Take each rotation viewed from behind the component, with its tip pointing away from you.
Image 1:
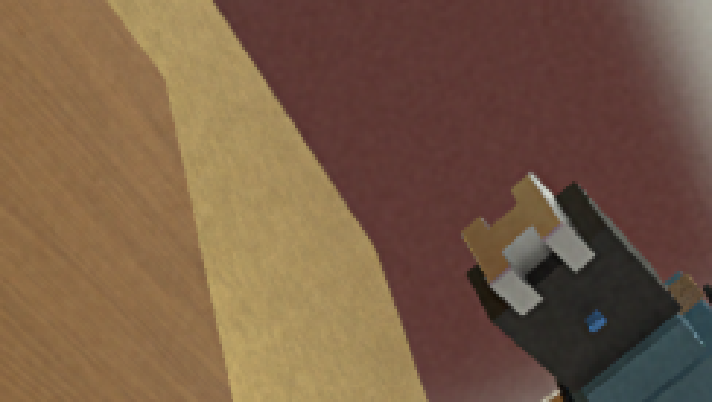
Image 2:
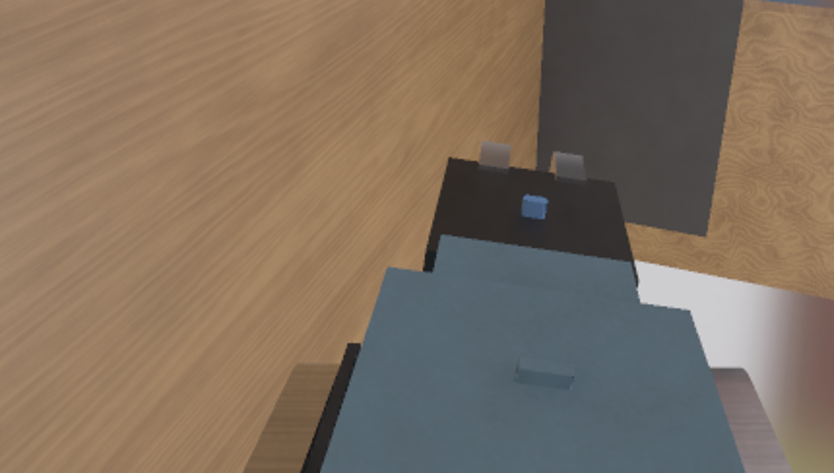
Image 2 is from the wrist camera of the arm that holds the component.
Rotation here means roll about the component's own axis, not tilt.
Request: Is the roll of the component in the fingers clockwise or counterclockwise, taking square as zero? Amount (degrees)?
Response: Clockwise, 9 degrees

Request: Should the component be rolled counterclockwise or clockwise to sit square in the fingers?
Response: Counterclockwise

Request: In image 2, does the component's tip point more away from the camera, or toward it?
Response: Away
